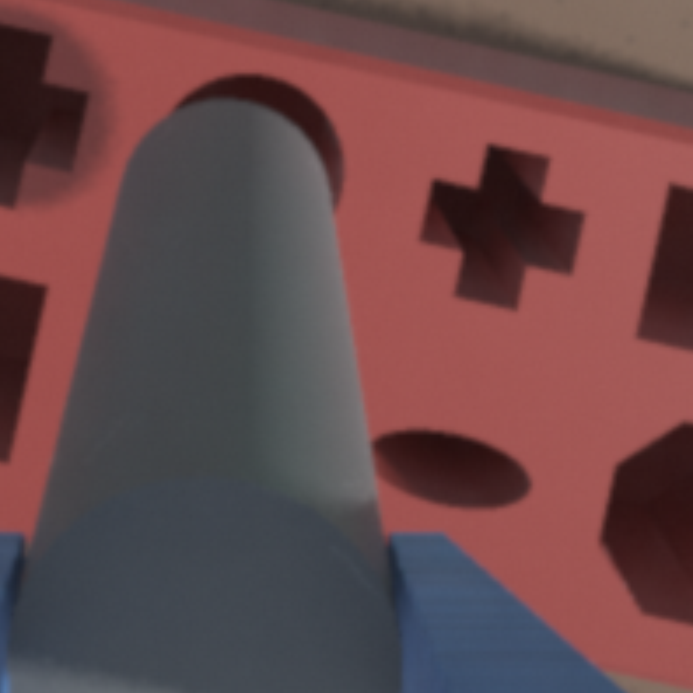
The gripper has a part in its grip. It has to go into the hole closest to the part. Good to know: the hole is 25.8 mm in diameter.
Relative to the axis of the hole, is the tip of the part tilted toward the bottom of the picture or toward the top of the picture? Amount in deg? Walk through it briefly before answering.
Tip at (223, 204)
50 mm back along its center line: (216, 385)
If it were straight, that would be at (229, 341)
The difference has a component of 44.7 px toward the bottom of the picture
At about 11.17 px/mm, that's 44.7 / 11.17 = 4.0 mm
Its back end leans asin(4.0 / 50) = 5° that way, so its tip points toward the top of the picture
So: up, 5°
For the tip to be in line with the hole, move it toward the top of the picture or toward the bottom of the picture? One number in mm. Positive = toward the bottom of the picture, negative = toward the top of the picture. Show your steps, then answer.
Tip at (223, 204), hole at (247, 170)
Gap along the axis ≈ 20.0 mm
Pushed straight in, it lands at (222, 166)
Its miss has a component of 3.4 px toward the top of the picture
Scale that way ≈ 7.55 px/mm
Offset = 3.4 / 7.55 = 0.5 mm
So: 0.5
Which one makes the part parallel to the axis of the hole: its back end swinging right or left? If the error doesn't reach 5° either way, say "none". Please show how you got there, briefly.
Tip at (223, 204)
50 mm back along its center line: (216, 385)
If it were straight, that would be at (229, 341)
The difference has a component of 13.7 px left
At about 11.15 px/mm, that's 13.7 / 11.15 = 1.2 mm
Its back end leans asin(1.2 / 50) = 1° that way, so its tip points right
So: none
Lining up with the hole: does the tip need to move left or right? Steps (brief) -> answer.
Tip at (223, 204), hole at (247, 170)
Gap along the axis ≈ 20.0 mm
Pushed straight in, it lands at (222, 166)
Its miss has a component of 25.5 px left
Scale that way ≈ 7.54 px/mm
Offset = 25.5 / 7.54 = 3.4 mm
So: right
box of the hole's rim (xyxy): [151, 73, 344, 266]
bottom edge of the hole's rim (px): (247, 267)
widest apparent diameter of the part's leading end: 212 px
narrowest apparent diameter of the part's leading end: 206 px
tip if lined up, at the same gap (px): (252, 207)
